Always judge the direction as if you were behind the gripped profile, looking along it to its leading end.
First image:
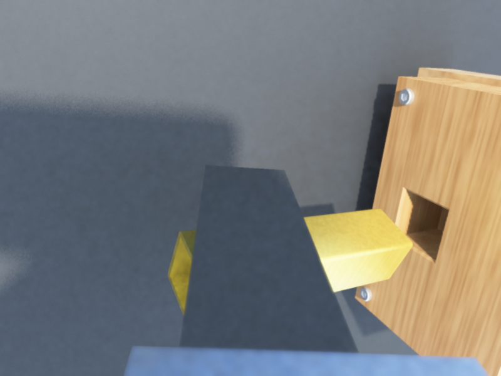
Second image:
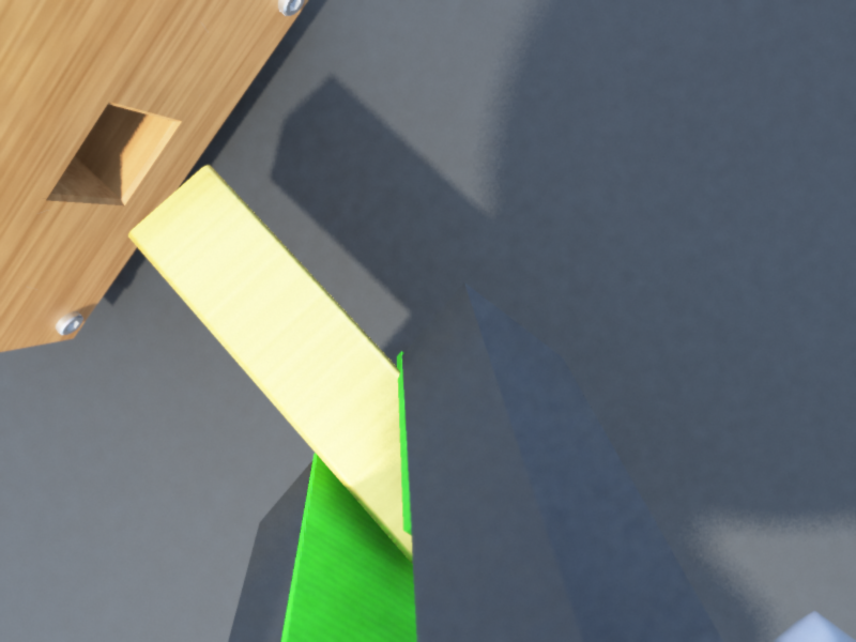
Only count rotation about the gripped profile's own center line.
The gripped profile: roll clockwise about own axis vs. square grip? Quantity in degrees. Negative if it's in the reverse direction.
+19

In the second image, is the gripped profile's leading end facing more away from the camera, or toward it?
away
